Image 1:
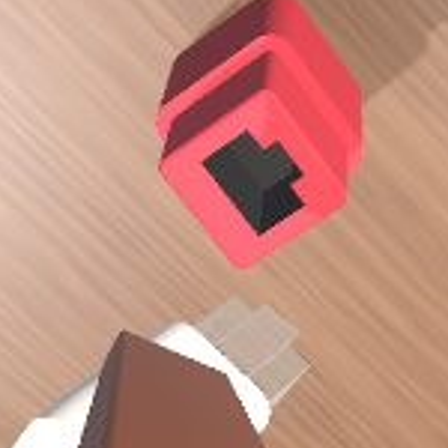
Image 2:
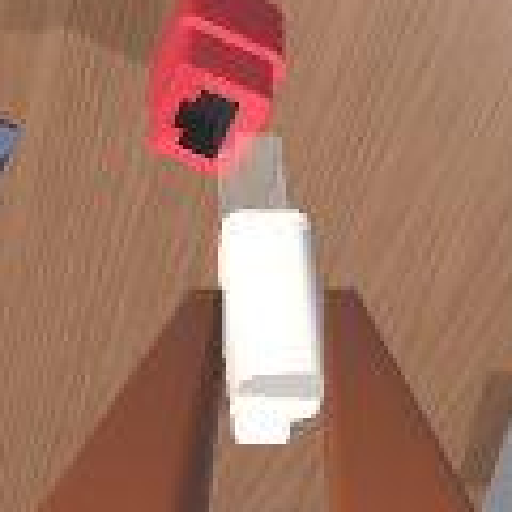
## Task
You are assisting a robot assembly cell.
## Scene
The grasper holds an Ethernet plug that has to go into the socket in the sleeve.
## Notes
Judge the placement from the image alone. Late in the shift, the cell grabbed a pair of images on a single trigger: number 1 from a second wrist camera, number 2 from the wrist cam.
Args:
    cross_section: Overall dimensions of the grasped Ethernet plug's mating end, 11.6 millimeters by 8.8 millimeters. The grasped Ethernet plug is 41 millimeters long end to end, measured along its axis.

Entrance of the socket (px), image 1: [253, 183]
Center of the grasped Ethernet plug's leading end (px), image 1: [258, 348]
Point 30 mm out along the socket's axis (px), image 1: [239, 289]
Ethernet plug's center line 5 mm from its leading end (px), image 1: [239, 363]
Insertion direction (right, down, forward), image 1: [0.09, -0.53, 0.84]
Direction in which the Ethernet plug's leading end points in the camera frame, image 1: [0.47, -0.39, 0.79]
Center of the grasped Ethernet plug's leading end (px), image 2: [252, 158]
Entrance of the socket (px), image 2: [208, 124]
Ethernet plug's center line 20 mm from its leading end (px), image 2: [264, 266]
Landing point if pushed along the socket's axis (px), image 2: [255, 90]
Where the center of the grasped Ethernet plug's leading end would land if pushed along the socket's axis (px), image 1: [266, 261]

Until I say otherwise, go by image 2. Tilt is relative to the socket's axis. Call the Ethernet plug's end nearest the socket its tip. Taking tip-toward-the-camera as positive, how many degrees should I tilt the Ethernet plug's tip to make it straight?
-22 degrees

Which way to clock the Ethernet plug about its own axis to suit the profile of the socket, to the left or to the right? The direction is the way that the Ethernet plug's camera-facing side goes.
Right

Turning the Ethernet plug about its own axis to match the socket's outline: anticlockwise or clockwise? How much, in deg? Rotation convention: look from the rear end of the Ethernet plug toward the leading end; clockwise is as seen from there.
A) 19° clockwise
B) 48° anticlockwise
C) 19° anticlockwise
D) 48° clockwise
A

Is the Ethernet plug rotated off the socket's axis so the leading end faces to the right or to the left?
Left

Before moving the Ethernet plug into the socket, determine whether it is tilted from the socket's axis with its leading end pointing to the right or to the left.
Left

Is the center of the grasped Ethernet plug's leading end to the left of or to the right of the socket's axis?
Right

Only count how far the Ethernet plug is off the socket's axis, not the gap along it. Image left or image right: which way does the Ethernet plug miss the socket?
Image right

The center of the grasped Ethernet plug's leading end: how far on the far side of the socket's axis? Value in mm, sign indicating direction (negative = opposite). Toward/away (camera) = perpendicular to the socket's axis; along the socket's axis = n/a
-7.4

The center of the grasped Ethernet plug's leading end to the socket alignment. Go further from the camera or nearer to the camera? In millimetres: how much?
7.4 mm further
